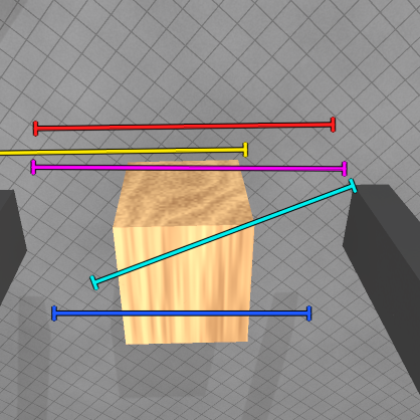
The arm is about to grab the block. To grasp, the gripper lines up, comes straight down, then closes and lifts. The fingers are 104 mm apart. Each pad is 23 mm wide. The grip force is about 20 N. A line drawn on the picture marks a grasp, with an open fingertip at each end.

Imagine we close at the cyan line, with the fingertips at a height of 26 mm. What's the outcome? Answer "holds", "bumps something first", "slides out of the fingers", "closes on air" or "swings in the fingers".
holds
